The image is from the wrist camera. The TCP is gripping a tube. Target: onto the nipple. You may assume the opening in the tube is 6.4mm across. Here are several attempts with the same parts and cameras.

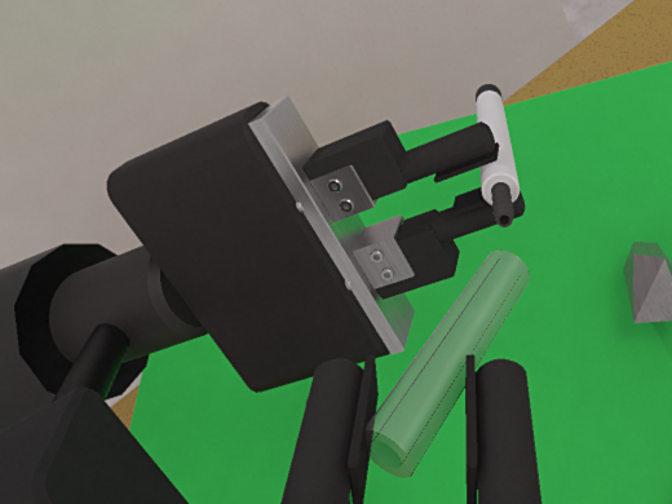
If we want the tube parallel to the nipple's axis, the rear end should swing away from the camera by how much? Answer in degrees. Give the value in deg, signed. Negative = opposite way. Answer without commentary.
-6.9
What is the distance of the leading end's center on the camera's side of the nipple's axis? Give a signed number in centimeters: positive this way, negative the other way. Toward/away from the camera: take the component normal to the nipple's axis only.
0.14
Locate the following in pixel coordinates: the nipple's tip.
(504, 219)
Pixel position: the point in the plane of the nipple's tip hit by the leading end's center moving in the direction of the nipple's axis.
(501, 215)

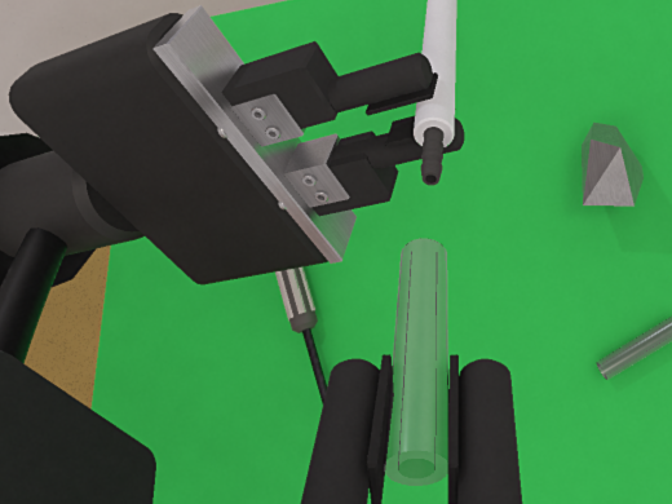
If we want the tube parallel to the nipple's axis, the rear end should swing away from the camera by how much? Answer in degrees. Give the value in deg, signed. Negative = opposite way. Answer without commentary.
5.1
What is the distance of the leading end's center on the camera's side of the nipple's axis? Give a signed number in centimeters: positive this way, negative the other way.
-0.59
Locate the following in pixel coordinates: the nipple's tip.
(430, 179)
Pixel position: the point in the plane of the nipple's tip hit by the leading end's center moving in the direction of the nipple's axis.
(428, 195)

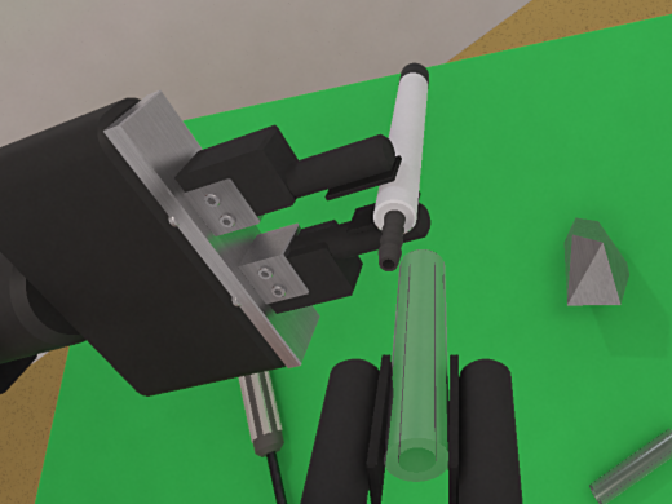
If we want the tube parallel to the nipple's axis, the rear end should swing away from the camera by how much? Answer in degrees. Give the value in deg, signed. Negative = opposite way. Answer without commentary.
1.8
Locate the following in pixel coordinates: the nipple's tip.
(388, 264)
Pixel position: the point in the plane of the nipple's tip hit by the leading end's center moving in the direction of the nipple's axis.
(422, 266)

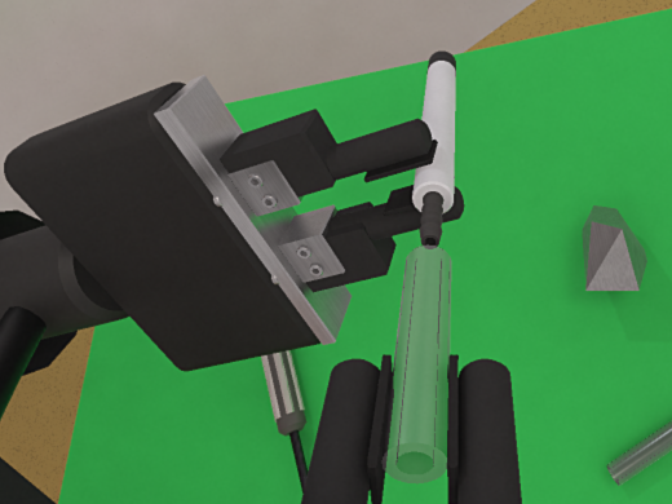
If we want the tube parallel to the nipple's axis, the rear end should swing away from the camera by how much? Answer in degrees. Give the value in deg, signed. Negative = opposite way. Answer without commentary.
0.0
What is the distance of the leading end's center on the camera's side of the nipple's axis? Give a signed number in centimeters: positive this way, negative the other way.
0.00
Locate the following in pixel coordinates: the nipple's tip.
(430, 242)
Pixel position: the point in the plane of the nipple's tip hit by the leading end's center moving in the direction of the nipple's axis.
(430, 242)

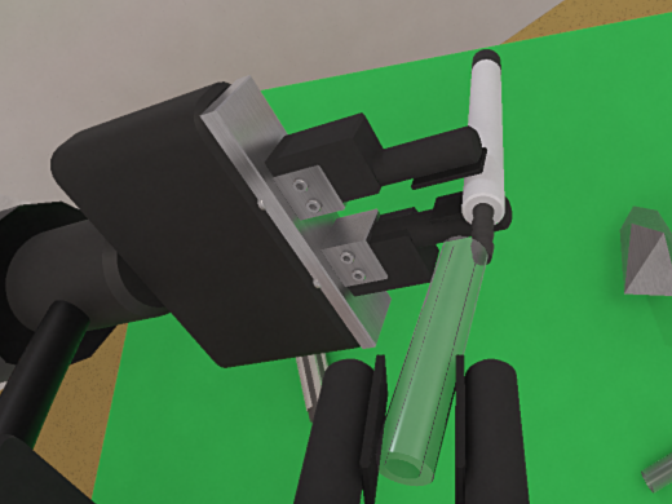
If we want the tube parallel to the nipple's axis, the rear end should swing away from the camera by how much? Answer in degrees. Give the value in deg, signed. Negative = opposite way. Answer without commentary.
-5.9
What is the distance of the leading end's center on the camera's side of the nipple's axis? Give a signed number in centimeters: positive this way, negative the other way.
0.39
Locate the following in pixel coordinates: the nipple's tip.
(482, 258)
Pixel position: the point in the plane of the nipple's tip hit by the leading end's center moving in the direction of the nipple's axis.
(465, 245)

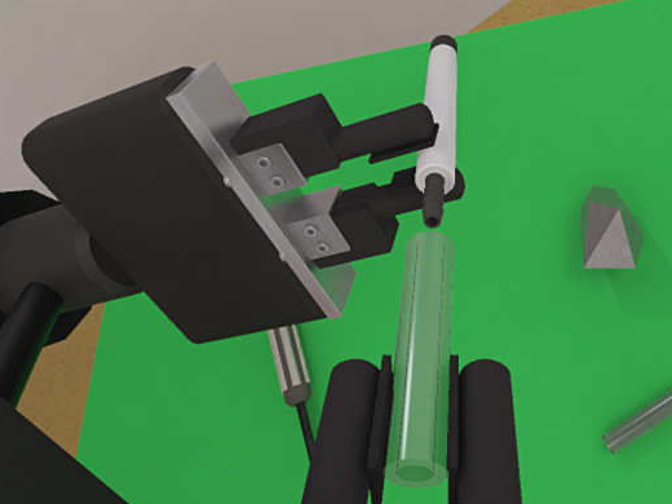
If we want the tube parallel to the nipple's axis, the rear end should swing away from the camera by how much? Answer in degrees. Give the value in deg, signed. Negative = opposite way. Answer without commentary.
-7.6
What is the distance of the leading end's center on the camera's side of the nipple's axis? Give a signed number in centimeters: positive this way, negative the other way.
0.58
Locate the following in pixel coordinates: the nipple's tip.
(432, 221)
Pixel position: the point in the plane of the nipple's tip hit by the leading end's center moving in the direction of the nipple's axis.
(433, 204)

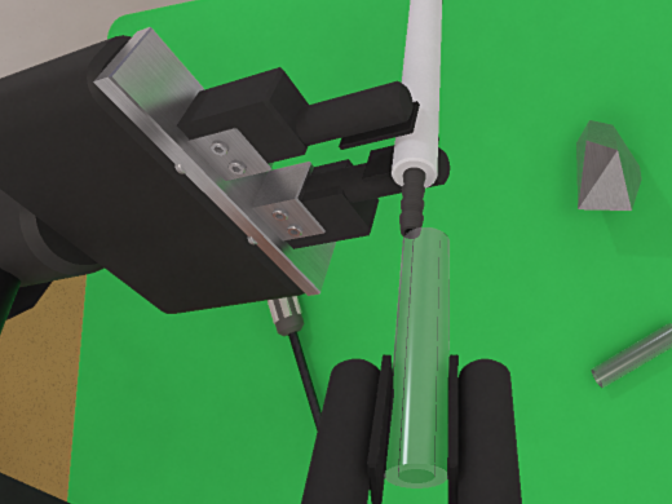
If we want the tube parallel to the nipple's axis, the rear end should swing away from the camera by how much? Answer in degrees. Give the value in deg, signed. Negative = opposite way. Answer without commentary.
0.0
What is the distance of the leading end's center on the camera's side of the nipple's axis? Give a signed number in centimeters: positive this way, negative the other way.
-0.29
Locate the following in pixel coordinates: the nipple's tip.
(410, 232)
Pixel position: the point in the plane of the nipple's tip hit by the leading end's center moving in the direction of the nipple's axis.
(426, 241)

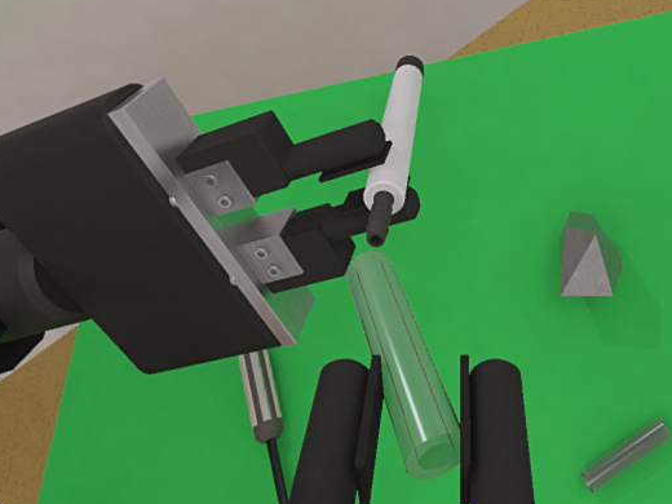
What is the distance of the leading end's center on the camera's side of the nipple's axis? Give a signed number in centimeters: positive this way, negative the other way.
-0.01
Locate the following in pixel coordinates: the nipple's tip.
(375, 240)
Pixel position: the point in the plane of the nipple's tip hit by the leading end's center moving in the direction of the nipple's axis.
(375, 240)
